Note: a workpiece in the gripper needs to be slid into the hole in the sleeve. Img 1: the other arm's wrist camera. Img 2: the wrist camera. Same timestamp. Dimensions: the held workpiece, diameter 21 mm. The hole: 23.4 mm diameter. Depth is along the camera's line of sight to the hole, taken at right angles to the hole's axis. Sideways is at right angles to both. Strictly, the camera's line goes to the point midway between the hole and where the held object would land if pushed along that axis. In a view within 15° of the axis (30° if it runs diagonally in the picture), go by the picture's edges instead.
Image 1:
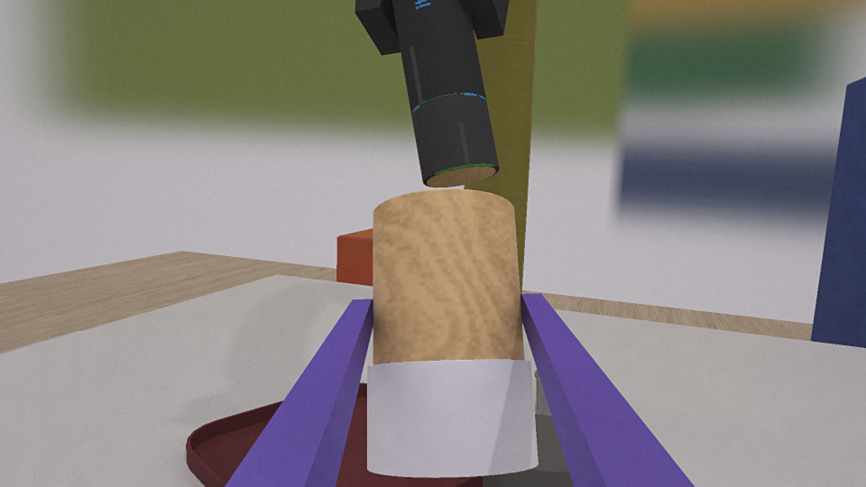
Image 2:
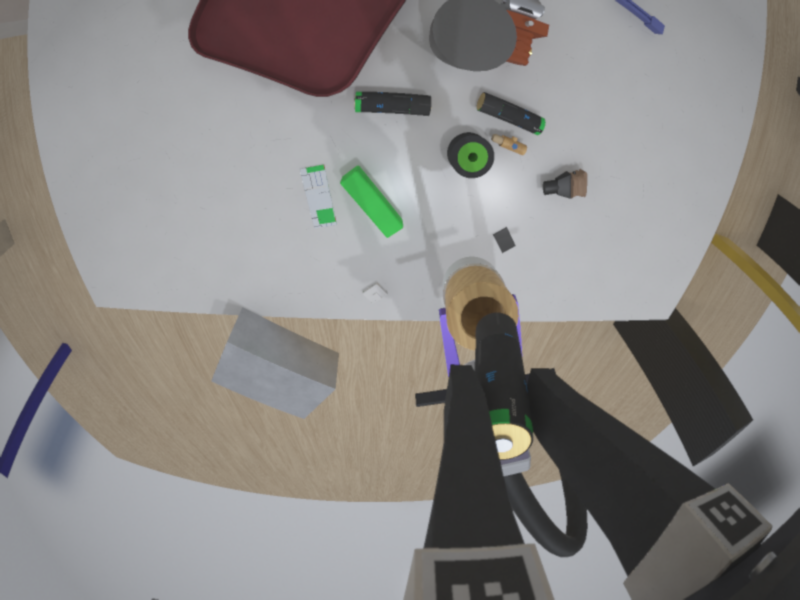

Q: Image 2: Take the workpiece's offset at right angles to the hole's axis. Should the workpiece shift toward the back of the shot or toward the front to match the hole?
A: Toward the front
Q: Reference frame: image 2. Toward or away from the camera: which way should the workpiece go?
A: Toward the camera
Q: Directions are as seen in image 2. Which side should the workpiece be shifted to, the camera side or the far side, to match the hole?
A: The camera side, 5.3 mm.
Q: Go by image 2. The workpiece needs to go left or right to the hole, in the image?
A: Left
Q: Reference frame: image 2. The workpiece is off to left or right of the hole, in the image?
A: Right
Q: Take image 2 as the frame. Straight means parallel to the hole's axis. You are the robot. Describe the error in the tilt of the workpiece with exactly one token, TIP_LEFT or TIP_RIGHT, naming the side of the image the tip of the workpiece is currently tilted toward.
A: TIP_RIGHT
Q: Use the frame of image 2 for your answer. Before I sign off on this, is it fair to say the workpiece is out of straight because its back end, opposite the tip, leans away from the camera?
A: Yes
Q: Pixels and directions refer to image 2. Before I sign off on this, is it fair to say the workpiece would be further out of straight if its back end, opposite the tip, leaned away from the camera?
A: Yes
